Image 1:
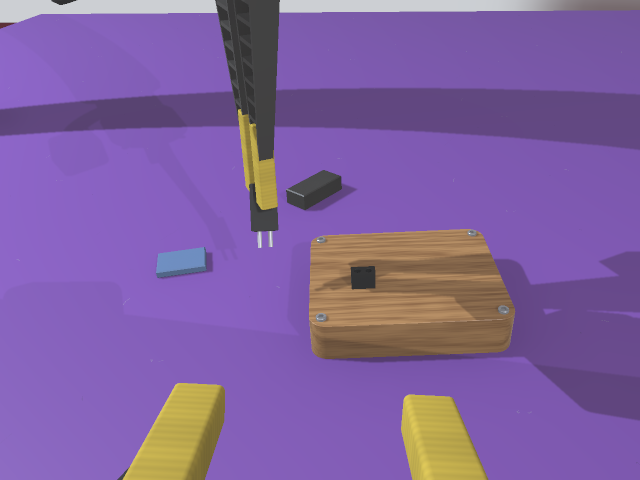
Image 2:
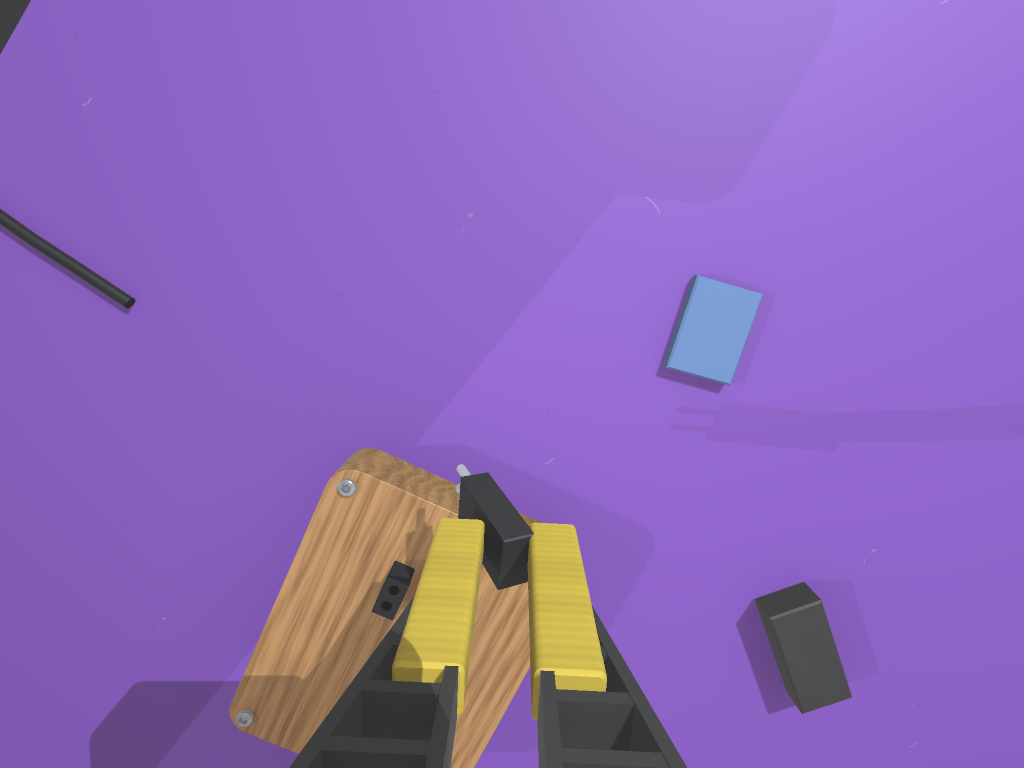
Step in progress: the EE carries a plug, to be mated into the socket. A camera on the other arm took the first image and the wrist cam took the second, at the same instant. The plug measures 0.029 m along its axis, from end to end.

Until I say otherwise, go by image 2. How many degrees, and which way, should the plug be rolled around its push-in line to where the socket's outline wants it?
23° clockwise.
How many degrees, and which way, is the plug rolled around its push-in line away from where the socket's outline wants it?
23° counterclockwise.
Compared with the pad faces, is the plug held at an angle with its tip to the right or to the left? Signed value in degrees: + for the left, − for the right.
27
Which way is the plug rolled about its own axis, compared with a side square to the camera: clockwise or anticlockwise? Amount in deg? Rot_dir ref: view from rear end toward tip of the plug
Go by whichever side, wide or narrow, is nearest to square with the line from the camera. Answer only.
clockwise, 31°
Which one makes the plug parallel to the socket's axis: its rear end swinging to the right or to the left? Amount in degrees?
left, 28°
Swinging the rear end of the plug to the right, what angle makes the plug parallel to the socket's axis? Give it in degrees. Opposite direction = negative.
-28
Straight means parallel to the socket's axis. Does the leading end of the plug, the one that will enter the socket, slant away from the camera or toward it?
toward
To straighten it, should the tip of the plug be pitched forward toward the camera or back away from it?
The tip should be pitched back away from the camera.
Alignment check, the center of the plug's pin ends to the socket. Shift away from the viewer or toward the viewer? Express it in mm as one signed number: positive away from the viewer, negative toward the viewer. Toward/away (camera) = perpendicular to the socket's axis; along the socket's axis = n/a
43.8
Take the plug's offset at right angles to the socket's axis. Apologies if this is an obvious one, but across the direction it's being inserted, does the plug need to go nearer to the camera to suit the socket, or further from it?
further
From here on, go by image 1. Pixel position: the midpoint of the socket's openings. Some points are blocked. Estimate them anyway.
[363, 270]
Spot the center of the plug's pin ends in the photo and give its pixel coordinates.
[265, 247]
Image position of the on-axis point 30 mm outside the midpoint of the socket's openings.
[362, 214]
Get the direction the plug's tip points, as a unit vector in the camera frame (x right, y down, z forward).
[0.04, 1.00, 0.07]
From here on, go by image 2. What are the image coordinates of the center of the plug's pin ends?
[460, 477]
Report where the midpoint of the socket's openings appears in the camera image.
[390, 598]
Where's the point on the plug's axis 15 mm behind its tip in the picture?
[486, 517]
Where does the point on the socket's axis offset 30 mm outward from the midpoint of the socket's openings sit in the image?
[358, 683]
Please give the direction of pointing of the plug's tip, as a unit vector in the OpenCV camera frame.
[-0.43, -0.38, 0.82]
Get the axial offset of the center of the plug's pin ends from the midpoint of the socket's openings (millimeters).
14.2 mm
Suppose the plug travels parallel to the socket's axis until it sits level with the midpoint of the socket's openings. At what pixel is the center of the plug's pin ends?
[465, 457]
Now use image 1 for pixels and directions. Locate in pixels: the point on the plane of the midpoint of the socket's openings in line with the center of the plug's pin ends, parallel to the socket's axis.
[268, 272]
